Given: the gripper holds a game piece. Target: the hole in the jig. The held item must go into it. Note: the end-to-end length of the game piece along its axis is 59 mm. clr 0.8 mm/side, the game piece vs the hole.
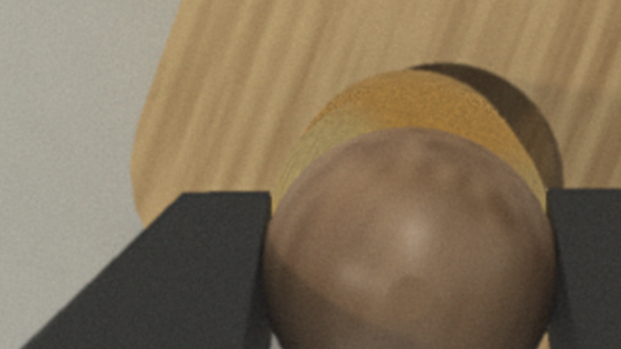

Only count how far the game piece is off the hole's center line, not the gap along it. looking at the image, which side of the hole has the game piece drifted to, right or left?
left
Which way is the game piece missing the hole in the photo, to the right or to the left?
It's missing it to the left.
